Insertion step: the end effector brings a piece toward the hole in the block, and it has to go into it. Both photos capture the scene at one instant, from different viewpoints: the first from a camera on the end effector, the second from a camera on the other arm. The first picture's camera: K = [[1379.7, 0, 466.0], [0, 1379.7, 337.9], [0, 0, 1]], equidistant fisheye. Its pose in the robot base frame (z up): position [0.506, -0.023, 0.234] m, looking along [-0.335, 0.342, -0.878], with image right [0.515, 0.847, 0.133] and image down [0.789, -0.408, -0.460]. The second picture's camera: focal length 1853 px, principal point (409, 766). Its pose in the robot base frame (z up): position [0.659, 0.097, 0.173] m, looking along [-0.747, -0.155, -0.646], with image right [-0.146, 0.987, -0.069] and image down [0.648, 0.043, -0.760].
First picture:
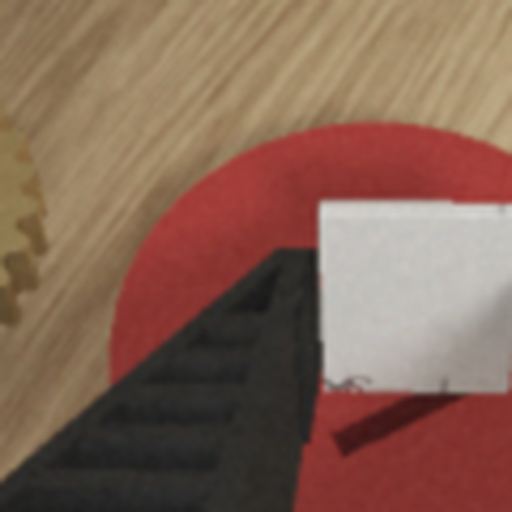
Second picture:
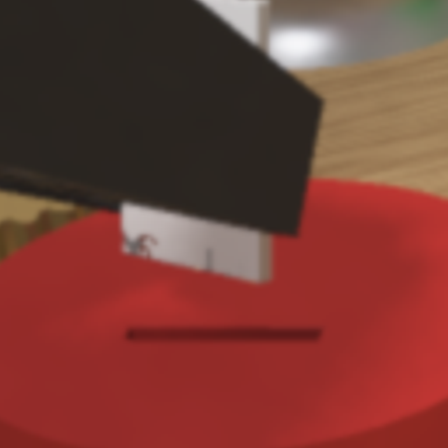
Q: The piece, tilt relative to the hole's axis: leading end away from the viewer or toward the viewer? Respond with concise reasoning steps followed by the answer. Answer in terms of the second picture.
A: If it were straight, the piece would be seen about 65° from end-on
It's seen about 78° from end-on
Its top leans 78 - 65 = 13° away from the viewer, so its leading end points toward the viewer
Final answer: Toward

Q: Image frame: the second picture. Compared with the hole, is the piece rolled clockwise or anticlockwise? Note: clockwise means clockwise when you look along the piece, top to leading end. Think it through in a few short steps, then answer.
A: Across its leading end, its midline runs from (189, 267) to (201, 265)
Matched to the hole, that would run from (193, 268) to (197, 264)
So it's rolled about 31° clockwise
Final answer: Clockwise

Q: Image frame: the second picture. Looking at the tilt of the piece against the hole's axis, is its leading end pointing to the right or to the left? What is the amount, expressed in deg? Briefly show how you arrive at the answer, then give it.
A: Leading end at (195, 266)
10 mm back along its center line: (193, 184)
If it were straight, that would be at (184, 190)
The difference has a component of 10.4 px to the right
At about 8.13 px/mm, that's 10.4 / 8.13 = 1.3 mm
Its top leans asin(1.3 / 10) = 7° that way, so its leading end points to the left
Final answer: 7 degrees left

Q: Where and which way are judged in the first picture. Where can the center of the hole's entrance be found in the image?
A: (418, 404)

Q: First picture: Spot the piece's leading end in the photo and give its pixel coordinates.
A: (416, 386)

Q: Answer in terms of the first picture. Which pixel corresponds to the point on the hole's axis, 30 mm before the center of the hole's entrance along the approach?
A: (443, 299)

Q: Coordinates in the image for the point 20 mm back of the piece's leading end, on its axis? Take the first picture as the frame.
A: (421, 280)

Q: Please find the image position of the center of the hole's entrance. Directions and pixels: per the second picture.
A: (222, 332)

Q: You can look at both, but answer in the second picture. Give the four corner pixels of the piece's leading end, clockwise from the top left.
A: (124, 253), (136, 250), (271, 280), (259, 283)

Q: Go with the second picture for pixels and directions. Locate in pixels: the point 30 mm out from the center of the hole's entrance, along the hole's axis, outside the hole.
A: (189, 103)

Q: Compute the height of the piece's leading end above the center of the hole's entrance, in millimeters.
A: 9.7

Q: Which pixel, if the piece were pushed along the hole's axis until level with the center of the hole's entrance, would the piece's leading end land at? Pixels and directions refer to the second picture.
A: (206, 336)

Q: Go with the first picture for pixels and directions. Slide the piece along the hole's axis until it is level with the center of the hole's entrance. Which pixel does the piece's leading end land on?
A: (409, 416)
